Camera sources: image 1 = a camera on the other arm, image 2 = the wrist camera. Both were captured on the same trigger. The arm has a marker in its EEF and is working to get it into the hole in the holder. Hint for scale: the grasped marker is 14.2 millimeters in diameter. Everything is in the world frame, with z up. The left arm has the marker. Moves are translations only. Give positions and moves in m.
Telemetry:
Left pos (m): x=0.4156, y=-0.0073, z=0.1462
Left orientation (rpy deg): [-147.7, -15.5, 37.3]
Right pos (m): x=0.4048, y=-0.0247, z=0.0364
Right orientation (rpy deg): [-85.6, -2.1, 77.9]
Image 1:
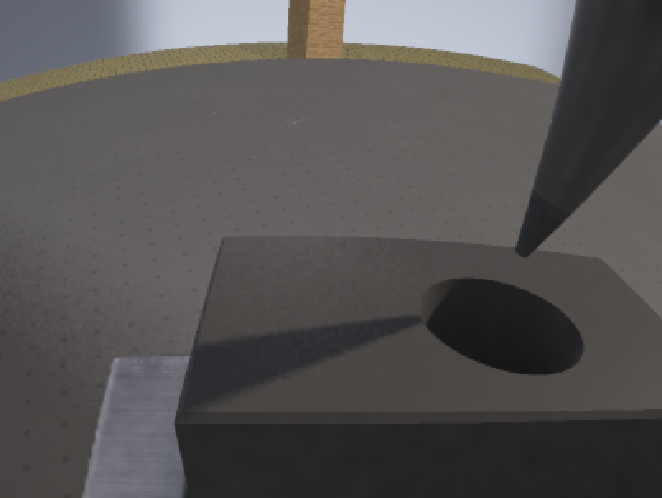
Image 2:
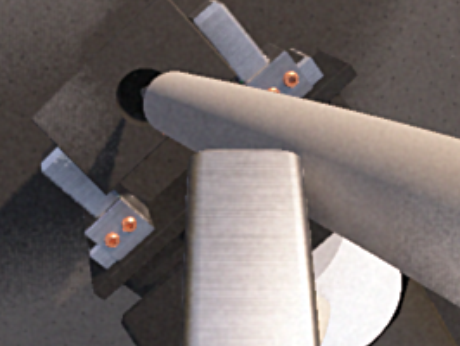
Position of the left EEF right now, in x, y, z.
x=0.4156, y=-0.0073, z=0.1462
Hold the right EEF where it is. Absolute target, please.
x=0.4048, y=-0.0247, z=0.0364
